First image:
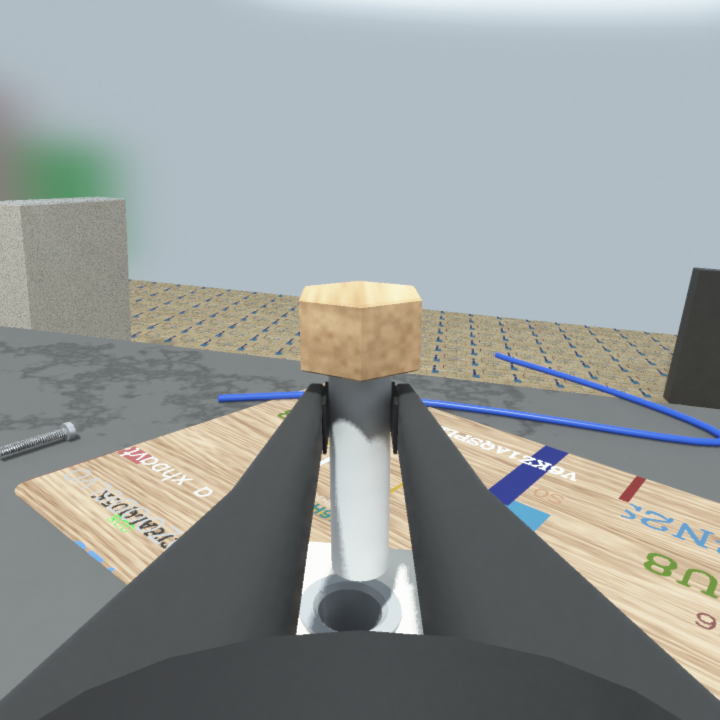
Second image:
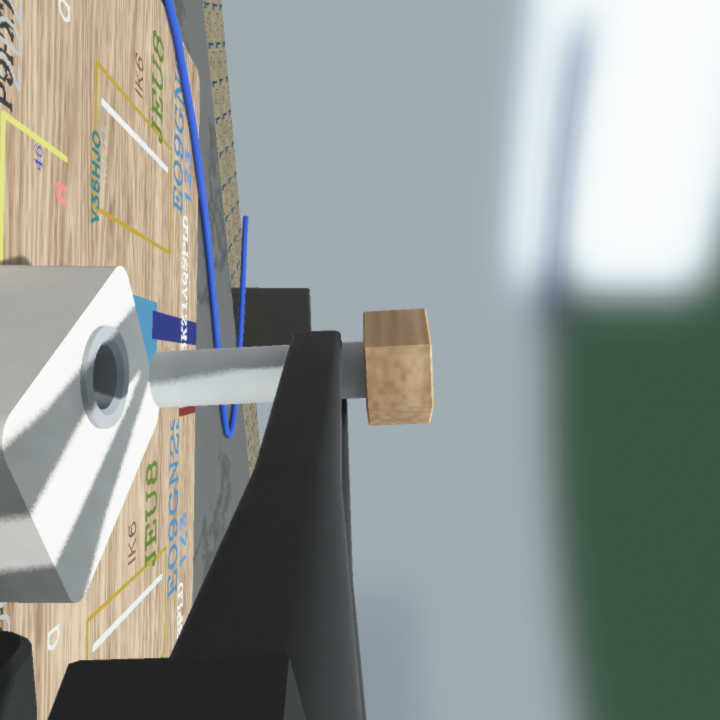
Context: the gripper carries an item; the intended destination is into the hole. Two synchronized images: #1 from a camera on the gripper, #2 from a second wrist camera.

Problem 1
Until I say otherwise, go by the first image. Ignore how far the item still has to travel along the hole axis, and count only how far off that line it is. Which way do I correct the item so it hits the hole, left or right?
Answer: left
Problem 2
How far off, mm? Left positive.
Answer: -1.5 mm
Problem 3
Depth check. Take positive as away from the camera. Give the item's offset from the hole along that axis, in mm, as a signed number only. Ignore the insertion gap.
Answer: +1.3
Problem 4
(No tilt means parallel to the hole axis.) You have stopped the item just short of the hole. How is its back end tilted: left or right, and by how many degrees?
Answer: Left, 4°
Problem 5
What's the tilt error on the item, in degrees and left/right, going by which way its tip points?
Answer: 4° right
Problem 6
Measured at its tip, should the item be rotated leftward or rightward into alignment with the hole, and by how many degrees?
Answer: Leftward, 4°
